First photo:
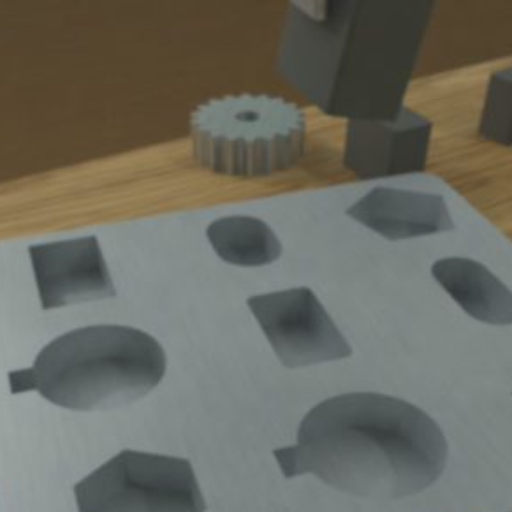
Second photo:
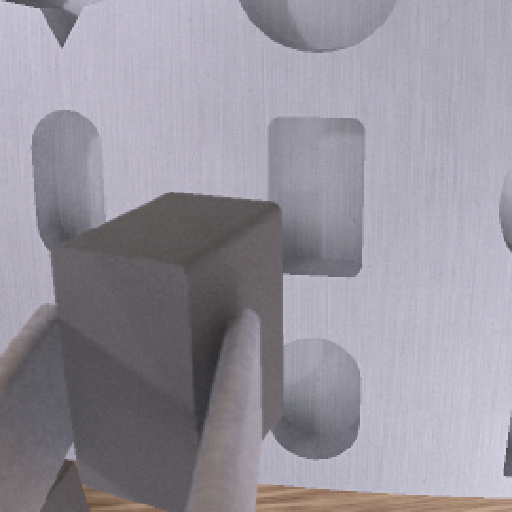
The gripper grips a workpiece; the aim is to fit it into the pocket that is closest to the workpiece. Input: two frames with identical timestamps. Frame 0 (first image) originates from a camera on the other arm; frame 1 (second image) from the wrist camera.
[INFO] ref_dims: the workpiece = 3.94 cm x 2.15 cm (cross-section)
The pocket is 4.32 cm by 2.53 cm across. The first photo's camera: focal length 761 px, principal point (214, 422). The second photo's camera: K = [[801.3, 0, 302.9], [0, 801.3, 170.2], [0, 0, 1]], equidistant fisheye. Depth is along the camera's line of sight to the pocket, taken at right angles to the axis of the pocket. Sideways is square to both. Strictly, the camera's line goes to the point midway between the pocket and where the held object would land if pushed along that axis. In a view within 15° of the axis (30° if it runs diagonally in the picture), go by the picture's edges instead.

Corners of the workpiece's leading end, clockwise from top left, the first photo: (273, 66), (338, 73), (398, 122), (326, 116)
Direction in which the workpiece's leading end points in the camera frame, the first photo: [-0.18, 0.76, 0.63]
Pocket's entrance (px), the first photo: (297, 325)
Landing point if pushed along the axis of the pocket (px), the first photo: (312, 322)
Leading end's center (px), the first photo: (332, 93)
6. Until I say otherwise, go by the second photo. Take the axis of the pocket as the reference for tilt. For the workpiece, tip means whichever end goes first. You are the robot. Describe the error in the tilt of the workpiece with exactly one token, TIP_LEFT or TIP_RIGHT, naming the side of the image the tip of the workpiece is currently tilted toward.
TIP_RIGHT
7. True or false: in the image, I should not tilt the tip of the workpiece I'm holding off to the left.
False
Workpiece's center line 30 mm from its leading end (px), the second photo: (132, 384)
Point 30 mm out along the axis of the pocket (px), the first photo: (302, 250)
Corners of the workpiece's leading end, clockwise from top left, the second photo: (163, 190), (281, 202), (284, 419), (176, 397)
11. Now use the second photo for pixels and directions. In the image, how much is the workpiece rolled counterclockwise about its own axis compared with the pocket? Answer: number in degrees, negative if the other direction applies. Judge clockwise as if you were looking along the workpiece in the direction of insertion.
0.2
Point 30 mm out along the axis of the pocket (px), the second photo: (299, 230)
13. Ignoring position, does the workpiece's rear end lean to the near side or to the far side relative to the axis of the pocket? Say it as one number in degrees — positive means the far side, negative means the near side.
6.7
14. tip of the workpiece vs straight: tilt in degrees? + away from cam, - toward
-6.7°
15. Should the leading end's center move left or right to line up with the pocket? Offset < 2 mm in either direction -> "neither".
Right
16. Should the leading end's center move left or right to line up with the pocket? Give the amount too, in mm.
Right, 5 mm
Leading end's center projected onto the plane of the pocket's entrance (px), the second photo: (294, 196)
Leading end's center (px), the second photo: (224, 308)
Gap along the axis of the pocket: 79 mm
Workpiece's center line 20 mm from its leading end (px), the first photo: (354, 15)
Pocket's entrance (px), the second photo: (315, 198)
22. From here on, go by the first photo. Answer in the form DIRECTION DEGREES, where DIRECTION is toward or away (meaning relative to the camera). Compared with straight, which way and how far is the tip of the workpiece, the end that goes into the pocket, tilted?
toward 5.9
